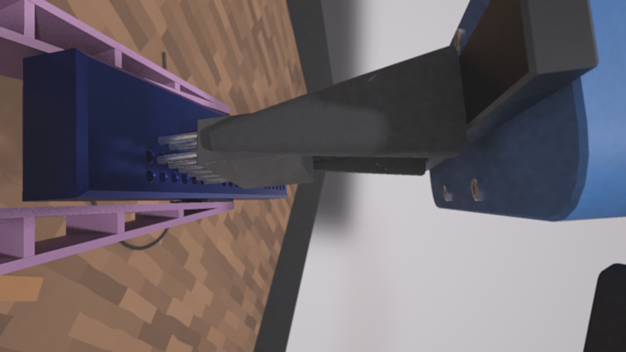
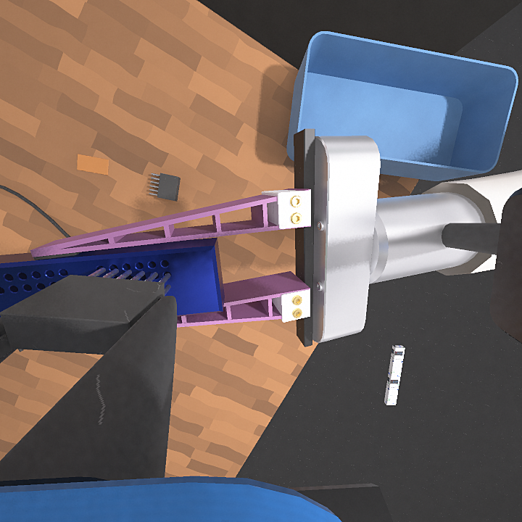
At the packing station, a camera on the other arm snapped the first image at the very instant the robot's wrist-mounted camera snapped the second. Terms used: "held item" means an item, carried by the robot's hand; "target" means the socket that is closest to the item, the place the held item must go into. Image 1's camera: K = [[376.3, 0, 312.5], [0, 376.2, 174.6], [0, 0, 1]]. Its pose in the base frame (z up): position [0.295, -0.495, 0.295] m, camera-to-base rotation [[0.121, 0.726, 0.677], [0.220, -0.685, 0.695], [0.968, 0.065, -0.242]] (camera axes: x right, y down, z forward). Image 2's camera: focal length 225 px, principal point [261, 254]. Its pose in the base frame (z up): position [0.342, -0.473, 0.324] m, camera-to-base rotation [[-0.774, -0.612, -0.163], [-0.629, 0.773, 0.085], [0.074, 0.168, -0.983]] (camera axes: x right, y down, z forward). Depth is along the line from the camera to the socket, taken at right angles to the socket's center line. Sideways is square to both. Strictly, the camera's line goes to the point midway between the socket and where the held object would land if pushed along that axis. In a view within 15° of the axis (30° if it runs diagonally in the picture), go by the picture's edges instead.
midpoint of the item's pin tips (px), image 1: [184, 163]
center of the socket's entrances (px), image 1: [179, 169]
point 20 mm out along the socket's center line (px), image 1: [242, 164]
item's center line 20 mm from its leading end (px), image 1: [251, 155]
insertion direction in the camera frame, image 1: [-0.97, 0.07, 0.25]
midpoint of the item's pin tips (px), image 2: [136, 278]
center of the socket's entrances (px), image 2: [134, 272]
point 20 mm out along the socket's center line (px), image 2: [107, 295]
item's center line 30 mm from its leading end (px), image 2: [81, 325]
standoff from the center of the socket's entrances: 2.9 mm
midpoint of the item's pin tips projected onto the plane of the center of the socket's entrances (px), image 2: [139, 275]
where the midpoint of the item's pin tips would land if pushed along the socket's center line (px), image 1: [176, 163]
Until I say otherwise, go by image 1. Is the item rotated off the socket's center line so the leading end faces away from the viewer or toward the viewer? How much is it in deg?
toward, 5.1 deg
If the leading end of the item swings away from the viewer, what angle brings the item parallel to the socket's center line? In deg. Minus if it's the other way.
5.1
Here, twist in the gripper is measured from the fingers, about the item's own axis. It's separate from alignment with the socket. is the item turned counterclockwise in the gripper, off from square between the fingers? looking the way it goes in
no
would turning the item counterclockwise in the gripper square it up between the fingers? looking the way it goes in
yes
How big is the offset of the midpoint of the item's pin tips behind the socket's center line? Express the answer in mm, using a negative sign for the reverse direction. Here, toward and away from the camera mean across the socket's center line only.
-1.5
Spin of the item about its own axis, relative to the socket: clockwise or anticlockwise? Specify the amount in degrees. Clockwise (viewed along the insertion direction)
clockwise, 9.2 deg
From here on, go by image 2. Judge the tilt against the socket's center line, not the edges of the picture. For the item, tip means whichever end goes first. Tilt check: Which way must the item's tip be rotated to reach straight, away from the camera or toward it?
The tip must be rotated 4.9° away from the camera.
